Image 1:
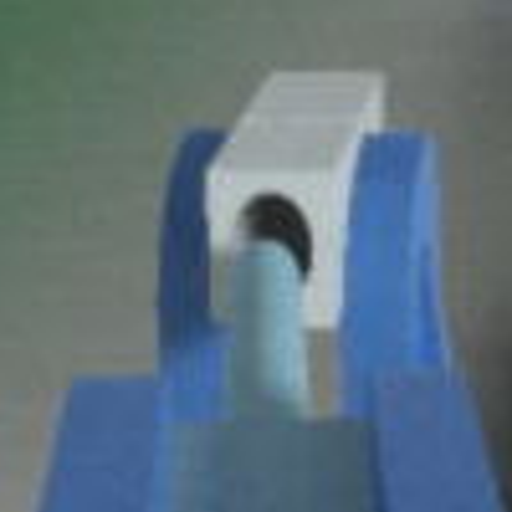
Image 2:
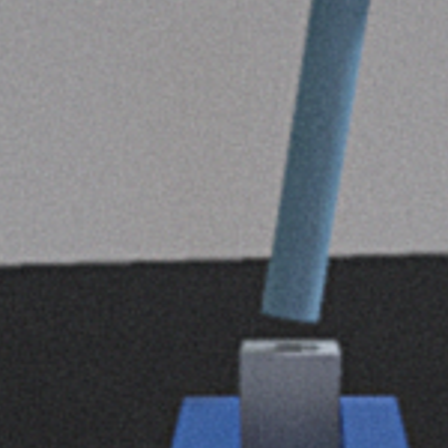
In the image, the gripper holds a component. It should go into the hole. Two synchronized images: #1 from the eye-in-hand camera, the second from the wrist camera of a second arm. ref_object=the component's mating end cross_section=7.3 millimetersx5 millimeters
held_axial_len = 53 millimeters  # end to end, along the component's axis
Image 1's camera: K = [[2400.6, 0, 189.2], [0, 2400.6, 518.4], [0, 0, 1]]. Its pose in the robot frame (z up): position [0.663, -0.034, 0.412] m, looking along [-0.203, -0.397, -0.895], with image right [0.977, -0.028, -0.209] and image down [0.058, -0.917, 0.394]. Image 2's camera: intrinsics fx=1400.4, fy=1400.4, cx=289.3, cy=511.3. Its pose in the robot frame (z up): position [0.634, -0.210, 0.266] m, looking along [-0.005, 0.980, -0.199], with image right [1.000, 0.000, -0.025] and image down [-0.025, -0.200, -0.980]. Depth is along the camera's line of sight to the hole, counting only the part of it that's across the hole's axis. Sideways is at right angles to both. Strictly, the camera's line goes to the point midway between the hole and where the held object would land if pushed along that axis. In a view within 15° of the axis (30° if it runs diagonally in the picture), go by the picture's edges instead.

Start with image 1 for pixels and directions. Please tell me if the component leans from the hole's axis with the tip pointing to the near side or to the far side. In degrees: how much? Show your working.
Tip at (264, 291)
30 mm back along its center line: (267, 456)
If it were straight, that would be at (182, 457)
The difference has a component of 36.4 px to the near side
At about 16.06 px/mm, that's 36.4 / 16.06 = 2.3 mm
Its tail end leans asin(2.3 / 30) = 4° that way, so its tip points to the far side
Answer: 4° to the far side

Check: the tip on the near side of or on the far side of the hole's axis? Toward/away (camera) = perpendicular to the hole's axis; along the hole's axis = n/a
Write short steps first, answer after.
Image 1: tip at (264, 291), hole at (271, 249)
Image 2: tip at (289, 316), hole at (289, 347)
Let g be the gap along the axis, d the offset away from image 1's camera, and s the offset to the right in image 1
s ≈ 0.9 mm
In image 1 it looks 2.7 mm out along the axis: 0.33 g + 0.94 d - 0.01 s = 2.7
In image 2 it looks 2.8 mm out along the axis: 1.0 g - 0.08 d - 0.04 s = 2.8
Solving: g = 3.0 mm, d = 1.8 mm
Answer: Far side

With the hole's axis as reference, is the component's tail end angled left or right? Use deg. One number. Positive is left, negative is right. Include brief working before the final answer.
Tip at (264, 291)
30 mm back along its center line: (267, 456)
If it were straight, that would be at (182, 457)
The difference has a component of 75.7 px right
At about 17.63 px/mm, that's 75.7 / 17.63 = 4.3 mm
Its tail end leans asin(4.3 / 30) = 8° that way, so its tip points left
Answer: -8
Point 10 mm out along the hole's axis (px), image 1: (247, 295)
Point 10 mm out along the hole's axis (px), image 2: (289, 235)
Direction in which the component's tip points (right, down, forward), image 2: [-0.16, 0.97, 0.20]
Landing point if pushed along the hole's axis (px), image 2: (289, 349)
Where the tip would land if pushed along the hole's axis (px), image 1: (271, 277)
